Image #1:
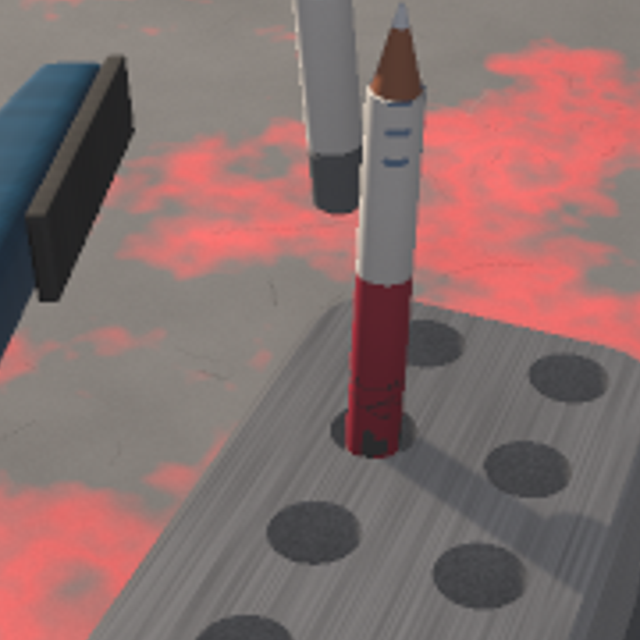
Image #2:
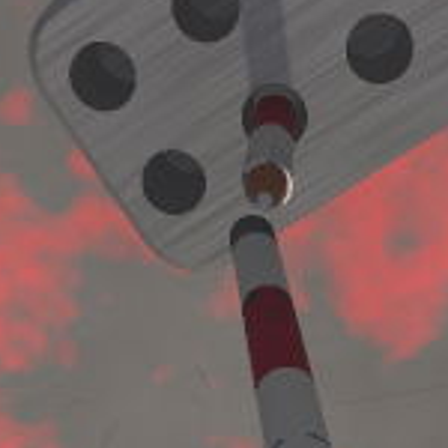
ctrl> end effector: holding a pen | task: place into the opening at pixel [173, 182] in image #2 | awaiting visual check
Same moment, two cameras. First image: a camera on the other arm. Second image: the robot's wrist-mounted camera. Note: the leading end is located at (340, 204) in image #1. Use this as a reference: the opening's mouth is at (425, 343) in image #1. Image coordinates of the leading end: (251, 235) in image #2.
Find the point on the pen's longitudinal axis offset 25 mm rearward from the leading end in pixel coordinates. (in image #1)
(326, 44)
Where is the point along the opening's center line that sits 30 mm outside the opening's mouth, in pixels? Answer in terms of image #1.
(439, 172)
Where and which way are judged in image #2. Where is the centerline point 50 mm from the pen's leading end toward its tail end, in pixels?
(277, 352)
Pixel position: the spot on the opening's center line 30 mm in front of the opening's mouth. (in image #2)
(157, 223)
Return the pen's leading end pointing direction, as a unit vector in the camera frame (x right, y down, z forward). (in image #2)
[-0.11, -0.50, 0.86]
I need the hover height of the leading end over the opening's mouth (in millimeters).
28.8 mm
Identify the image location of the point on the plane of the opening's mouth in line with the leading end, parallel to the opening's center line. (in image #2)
(257, 194)
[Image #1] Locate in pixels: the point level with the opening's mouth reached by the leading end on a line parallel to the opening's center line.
(332, 372)
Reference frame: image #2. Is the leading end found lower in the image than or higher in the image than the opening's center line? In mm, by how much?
lower, 2.3 mm
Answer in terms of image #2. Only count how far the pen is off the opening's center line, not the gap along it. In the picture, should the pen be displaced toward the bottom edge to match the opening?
No
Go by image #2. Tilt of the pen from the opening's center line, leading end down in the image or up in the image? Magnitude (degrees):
up, 3°
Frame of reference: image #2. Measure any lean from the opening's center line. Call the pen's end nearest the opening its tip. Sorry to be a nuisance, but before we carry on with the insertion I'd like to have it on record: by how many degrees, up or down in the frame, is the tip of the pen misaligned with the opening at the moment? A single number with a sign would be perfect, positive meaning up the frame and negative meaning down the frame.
+3°
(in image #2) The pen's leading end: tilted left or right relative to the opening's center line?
left
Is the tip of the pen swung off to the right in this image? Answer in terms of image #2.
No.
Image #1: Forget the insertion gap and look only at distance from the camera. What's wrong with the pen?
Too close to the camera.
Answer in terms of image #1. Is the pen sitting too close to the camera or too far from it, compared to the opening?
Too close
